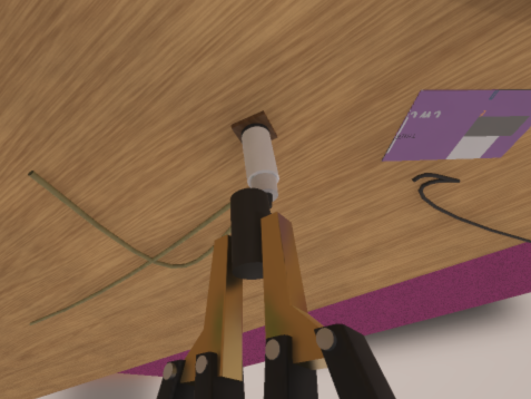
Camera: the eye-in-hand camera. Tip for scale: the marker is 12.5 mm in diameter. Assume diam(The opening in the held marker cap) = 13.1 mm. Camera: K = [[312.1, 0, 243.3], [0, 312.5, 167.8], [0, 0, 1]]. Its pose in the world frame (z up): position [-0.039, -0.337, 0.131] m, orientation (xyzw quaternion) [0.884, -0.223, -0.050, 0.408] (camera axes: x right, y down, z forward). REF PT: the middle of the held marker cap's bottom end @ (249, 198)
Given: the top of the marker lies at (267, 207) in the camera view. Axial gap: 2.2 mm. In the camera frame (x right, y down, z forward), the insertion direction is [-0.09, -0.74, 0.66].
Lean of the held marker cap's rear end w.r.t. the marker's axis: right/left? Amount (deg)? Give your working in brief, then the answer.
Leading end at (249, 198)
30 mm back along its center line: (254, 269)
If it were straight, that would be at (258, 267)
The difference has a component of 4.0 px left
At about 2.83 px/mm, that's 4.0 / 2.83 = 1.4 mm
Its rear end leans asin(1.4 / 30) = 3° that way, so its leading end points right
Answer: left, 3 deg
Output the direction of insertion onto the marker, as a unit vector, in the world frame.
[0.00, 0.00, -1.00]
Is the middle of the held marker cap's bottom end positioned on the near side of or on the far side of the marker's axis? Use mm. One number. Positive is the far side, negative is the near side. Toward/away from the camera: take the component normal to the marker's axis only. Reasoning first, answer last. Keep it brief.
Leading end at (249, 198), marker at (267, 207)
Gap along the axis ≈ 2.2 mm
Pushed straight on, it lands at (248, 194)
Its miss has a component of 15.4 px to the near side
Scale that way ≈ 1.34 px/mm
Offset = 15.4 / 1.34 = 11.5 mm
Answer: -11.5
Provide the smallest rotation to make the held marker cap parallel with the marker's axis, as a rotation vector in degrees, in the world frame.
[-1, 3, 0]
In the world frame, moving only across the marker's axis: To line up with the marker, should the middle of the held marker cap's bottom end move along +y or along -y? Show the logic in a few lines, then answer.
Move right ≈ 7.4 mm, along [0.95, -0.32, 0.00]
Move to the far side ≈ 11.5 mm, along [-0.32, -0.95, 0.00]
y: 7.4 × -0.32 + 11.5 × -0.95 = -13.3 mm
Answer: -y
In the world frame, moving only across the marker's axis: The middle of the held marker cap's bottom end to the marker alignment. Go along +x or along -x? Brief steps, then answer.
Move right ≈ 7.4 mm, along [0.95, -0.32, 0.00]
Move to the far side ≈ 11.5 mm, along [-0.32, -0.95, 0.00]
x: 7.4 × 0.95 + 11.5 × -0.32 = 3.4 mm
Answer: +x
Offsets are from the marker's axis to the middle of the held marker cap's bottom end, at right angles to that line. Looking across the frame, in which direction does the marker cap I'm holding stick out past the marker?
To the left.
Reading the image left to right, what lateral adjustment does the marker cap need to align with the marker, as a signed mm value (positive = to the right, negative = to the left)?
+7.4 mm
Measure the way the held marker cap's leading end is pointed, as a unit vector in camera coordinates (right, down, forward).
[-0.05, -0.77, 0.64]
